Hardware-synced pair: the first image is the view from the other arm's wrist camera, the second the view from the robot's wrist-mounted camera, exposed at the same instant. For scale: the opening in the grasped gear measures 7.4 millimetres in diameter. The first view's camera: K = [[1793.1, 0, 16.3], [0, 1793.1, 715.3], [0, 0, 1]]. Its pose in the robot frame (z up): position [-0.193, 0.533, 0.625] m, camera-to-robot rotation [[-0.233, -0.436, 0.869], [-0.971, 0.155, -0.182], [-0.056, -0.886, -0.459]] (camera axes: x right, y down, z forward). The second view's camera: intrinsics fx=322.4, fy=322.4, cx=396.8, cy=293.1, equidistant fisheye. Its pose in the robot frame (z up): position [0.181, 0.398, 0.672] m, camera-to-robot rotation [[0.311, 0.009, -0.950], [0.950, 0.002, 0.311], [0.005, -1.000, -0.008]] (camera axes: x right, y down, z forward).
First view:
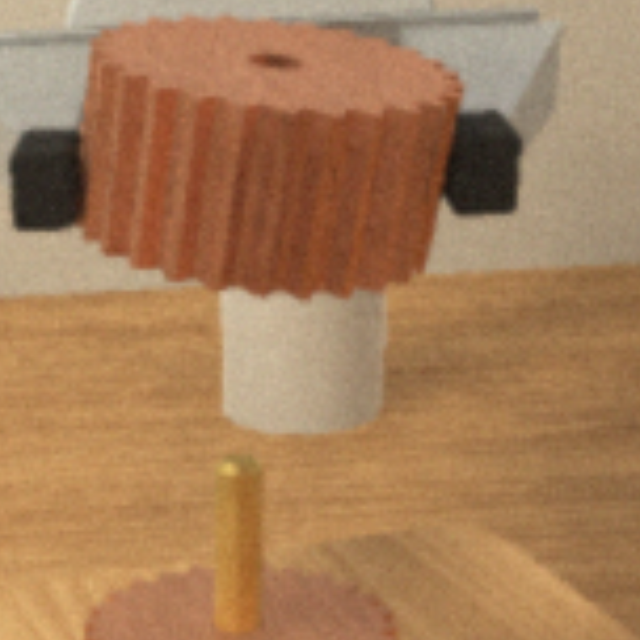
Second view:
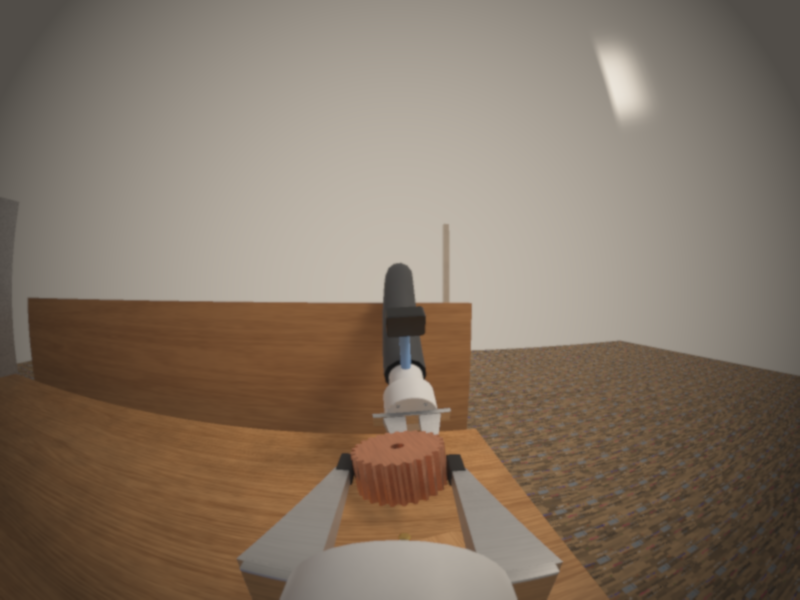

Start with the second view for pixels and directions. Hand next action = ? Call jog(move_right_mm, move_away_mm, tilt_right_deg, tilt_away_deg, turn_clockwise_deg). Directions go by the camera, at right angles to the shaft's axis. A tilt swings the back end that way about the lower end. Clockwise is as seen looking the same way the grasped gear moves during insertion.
jog(1.5, -6.0, 8, -6, 0)
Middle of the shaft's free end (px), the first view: [238, 459]
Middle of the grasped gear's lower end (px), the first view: [250, 233]
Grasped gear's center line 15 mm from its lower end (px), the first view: [267, 122]
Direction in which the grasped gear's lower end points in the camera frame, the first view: [-0.08, 0.83, 0.56]
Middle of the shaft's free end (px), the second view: [404, 535]
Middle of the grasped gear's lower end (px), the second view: [402, 483]
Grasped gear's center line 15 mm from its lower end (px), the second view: [399, 459]
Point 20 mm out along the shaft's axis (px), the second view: [405, 510]
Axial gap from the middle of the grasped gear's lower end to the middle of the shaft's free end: 34.3 mm
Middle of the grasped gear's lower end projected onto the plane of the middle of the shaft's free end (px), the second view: [402, 528]
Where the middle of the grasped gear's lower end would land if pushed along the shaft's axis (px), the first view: [249, 473]
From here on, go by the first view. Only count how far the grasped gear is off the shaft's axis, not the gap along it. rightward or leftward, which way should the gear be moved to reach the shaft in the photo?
leftward
